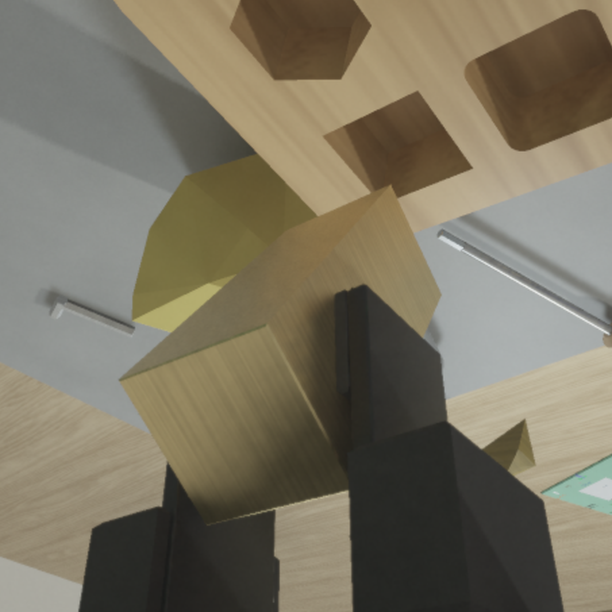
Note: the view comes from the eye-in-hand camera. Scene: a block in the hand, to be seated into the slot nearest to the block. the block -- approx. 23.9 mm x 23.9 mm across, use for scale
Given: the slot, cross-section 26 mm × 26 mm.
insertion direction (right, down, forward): [0.15, -0.82, 0.55]
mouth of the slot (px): [398, 152]
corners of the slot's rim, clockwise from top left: [322, 136], [417, 90], [473, 168], [381, 204]
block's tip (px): [363, 261]

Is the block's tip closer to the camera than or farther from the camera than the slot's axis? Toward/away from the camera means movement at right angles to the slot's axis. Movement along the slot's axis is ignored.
closer

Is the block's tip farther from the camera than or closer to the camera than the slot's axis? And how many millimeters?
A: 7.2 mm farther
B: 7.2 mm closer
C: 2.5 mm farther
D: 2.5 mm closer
B
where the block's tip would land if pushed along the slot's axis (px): [382, 126]

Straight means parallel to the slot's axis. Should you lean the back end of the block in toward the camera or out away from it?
away
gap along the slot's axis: 40.3 mm
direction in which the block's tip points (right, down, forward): [0.31, -0.41, 0.85]

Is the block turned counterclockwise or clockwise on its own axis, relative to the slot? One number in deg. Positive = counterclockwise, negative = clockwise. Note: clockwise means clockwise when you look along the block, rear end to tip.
-2

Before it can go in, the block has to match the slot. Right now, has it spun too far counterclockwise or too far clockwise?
clockwise
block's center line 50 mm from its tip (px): [275, 378]
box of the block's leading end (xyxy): [286, 184, 442, 331]

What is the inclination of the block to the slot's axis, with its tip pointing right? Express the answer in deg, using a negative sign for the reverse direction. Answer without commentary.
11

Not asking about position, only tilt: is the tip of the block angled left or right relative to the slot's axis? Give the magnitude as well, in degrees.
right, 11°
